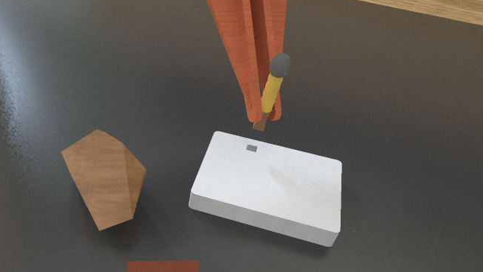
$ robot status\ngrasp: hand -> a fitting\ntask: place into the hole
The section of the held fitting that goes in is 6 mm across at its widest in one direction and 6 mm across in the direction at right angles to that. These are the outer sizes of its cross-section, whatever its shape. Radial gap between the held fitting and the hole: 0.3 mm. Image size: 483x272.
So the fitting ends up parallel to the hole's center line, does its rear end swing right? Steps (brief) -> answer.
Leading end at [255, 134]
50 mm back along its center line: [281, 62]
If it were straight, that would be at [276, 61]
The difference has a component of 4.9 px right
At about 1.84 px/mm, that's 4.9 / 1.84 = 2.7 mm
Its rear end leans asin(2.7 / 50) = 3° that way, so its leading end points left
Answer: No
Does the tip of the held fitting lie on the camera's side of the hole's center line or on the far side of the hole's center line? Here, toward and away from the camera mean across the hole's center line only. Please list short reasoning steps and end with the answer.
Leading end at [255, 134], hole at [252, 147]
Gap along the axis ≈ 11.8 mm
Pushed straight in, it lands at [251, 149]
Its miss has a component of 1.6 px towards the camera
Scale that way ≈ 0.89 px/mm
Offset = 1.6 / 0.89 = 1.8 mm
Answer: Camera's side
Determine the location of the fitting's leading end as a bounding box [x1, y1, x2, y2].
[250, 130, 260, 138]
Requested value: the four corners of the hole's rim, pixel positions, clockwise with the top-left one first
[247, 143], [257, 146], [256, 152], [246, 149]
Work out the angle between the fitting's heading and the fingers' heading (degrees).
50 deg
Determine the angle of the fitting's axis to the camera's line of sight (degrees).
57 deg
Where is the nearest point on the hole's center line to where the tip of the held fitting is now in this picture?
[256, 133]
